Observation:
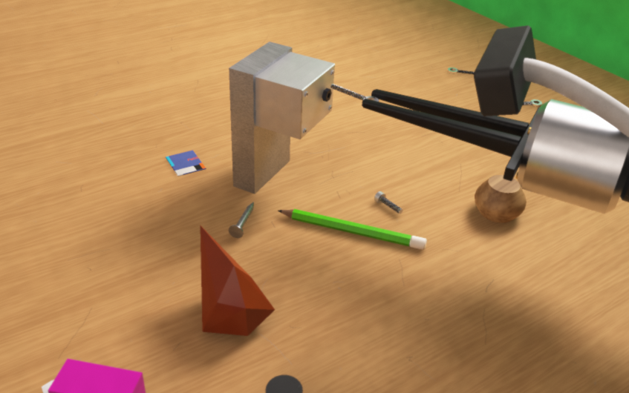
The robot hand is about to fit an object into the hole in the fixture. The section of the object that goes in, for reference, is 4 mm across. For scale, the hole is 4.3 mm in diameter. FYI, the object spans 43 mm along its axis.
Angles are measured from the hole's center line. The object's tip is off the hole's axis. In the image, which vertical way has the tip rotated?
Up

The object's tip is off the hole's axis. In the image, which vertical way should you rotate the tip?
Down

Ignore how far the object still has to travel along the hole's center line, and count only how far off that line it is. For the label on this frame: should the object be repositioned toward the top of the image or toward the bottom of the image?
Bottom

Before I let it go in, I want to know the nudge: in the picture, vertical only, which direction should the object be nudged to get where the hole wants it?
Down

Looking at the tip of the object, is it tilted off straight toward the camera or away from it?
Away

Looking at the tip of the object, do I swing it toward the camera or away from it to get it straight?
Toward
